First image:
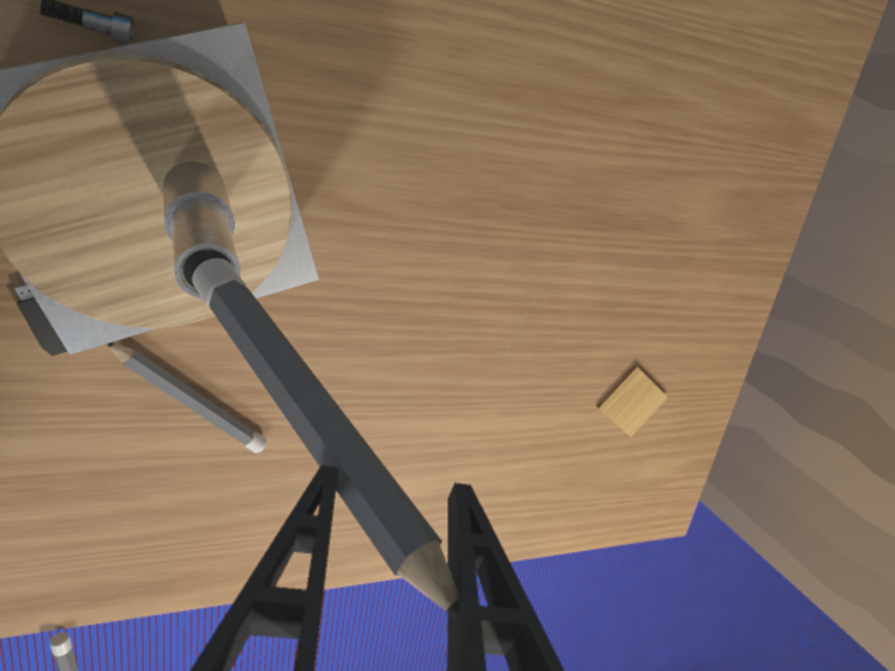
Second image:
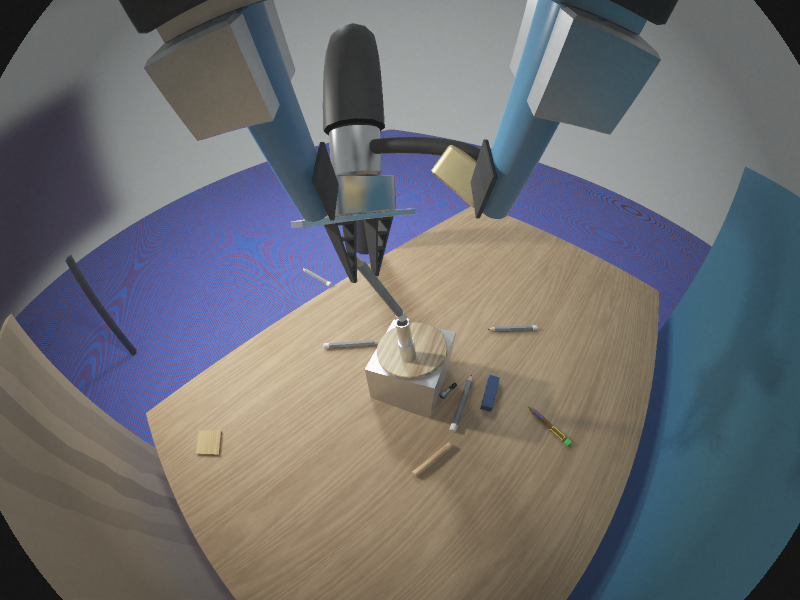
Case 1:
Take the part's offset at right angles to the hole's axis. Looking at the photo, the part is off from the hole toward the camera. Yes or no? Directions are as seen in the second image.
Yes

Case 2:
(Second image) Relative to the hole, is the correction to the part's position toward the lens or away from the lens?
Away from the lens

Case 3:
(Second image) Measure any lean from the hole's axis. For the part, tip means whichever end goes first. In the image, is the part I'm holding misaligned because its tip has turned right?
Yes

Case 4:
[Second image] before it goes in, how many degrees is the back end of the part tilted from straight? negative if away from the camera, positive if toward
+5°

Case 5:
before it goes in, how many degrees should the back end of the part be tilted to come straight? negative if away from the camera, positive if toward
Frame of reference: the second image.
-5°

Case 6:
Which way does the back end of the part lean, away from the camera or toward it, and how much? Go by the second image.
Toward the camera, 5 degrees.

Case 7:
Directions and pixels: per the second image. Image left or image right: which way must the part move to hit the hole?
Image left

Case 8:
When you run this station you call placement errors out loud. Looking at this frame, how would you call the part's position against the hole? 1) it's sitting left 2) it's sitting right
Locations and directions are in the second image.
2
